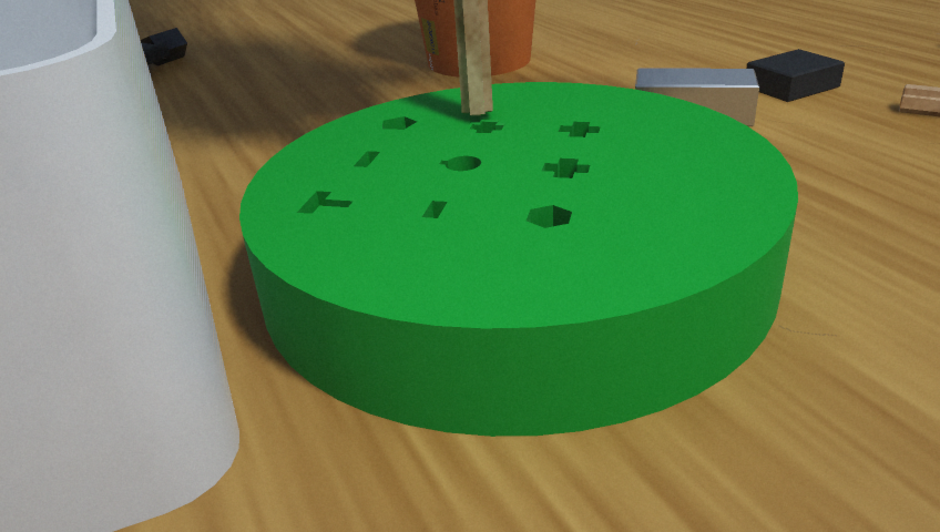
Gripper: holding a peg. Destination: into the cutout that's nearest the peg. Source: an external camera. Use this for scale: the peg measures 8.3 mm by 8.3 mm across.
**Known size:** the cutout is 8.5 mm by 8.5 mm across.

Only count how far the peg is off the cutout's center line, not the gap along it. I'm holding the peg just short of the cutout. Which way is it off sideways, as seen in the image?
Left.

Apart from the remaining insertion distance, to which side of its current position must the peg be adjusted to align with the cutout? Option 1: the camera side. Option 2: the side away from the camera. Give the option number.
1

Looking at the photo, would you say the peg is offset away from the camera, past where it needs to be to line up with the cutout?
Yes

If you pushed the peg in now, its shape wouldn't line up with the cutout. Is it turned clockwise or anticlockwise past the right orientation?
It's turned anticlockwise past it.

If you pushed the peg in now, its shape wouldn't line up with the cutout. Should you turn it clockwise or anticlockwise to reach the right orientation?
Turn it clockwise.

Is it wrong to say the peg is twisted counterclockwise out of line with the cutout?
No
